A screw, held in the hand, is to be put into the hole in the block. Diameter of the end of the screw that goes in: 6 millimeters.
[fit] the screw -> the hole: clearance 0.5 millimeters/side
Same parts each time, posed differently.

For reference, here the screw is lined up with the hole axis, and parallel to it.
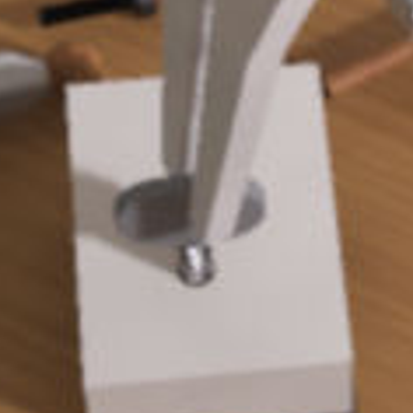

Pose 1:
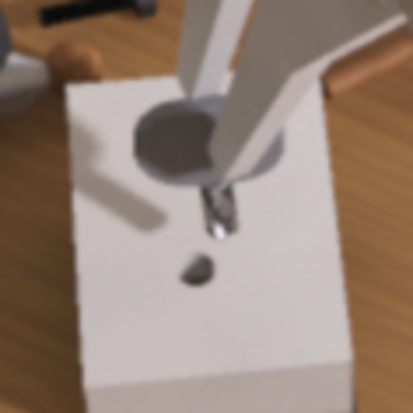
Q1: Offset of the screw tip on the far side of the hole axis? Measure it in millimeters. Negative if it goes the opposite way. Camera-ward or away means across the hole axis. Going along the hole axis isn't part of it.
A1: 2.3

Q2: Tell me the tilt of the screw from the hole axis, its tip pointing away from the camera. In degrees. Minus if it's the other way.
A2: -15

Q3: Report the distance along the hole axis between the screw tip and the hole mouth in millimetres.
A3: 9.9 mm

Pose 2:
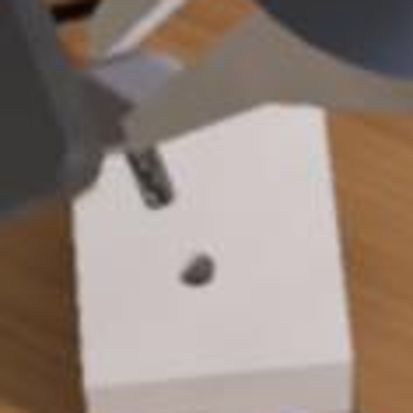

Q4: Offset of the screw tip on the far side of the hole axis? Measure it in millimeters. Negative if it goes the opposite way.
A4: 8.2

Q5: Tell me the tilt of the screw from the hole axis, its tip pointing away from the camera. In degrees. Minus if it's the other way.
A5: -25

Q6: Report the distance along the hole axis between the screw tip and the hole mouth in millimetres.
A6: 11.4 mm

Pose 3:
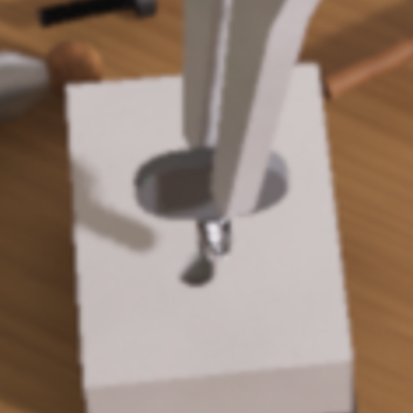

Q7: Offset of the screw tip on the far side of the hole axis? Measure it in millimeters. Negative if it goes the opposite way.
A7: -1.4

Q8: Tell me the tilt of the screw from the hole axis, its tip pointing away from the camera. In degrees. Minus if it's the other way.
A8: 0

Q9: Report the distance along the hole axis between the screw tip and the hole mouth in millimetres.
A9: 10.5 mm

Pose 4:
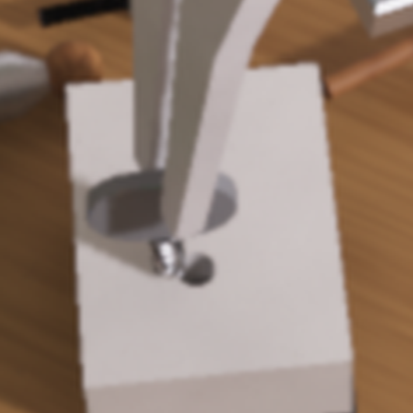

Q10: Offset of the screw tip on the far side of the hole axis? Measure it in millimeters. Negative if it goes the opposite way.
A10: 0.9

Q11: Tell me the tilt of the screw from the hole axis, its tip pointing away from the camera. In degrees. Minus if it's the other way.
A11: 0

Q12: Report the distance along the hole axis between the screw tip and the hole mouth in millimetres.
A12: 1.5 mm

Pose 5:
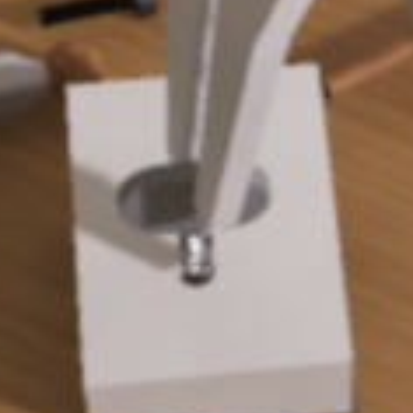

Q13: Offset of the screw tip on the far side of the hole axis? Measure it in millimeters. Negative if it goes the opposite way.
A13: -0.2

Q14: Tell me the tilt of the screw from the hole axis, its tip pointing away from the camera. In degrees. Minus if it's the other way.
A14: 0

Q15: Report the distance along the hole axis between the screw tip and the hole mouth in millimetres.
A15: 4.3 mm

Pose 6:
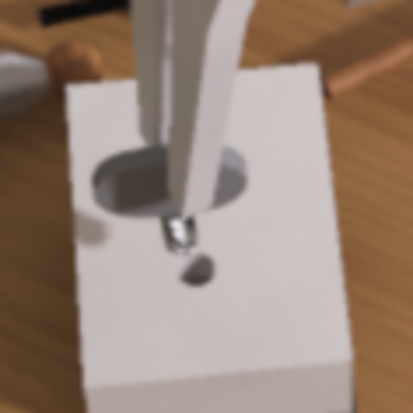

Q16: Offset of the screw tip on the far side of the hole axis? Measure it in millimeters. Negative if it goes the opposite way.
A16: -0.9

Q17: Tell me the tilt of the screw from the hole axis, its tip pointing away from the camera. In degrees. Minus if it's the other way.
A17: 1

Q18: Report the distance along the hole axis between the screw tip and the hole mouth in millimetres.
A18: 12.6 mm

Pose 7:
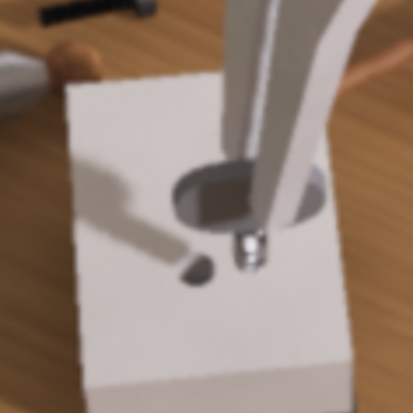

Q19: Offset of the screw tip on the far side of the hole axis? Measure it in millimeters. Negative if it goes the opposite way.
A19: -4.6

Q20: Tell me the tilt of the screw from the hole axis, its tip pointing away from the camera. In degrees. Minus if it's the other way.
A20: -1

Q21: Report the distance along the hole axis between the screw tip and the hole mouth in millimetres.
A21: 10.8 mm
